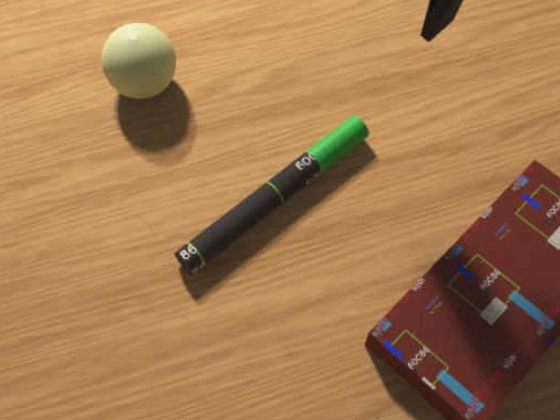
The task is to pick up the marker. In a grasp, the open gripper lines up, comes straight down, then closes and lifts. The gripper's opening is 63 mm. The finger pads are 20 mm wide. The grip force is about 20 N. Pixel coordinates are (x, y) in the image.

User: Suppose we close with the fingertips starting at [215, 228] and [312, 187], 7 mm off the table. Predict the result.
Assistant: A finger hits the marker on the way in.
